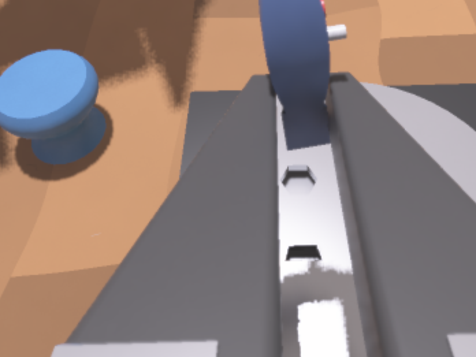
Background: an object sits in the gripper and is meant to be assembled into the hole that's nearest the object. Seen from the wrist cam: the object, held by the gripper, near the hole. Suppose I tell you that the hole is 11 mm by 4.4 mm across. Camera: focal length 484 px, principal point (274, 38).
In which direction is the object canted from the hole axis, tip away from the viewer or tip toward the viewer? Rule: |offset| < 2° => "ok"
toward
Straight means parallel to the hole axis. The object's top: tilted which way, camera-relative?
Away from the camera.
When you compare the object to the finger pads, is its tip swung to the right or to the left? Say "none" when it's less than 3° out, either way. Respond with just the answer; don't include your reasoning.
right
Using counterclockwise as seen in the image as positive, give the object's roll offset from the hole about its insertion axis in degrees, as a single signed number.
5
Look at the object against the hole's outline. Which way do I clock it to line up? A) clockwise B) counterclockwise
A
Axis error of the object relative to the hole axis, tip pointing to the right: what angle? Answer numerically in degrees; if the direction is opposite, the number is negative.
+8
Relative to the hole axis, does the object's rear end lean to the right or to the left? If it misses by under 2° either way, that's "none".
left
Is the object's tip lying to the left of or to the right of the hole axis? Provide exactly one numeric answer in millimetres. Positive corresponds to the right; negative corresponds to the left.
-0.1
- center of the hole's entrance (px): (303, 252)
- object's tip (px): (307, 142)
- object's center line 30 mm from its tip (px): (292, 21)
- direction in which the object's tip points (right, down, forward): [0.13, 0.85, 0.51]
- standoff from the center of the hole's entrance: 59.3 mm
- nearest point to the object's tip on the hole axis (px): (308, 143)
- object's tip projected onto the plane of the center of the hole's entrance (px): (302, 252)
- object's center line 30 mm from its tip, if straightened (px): (312, 44)
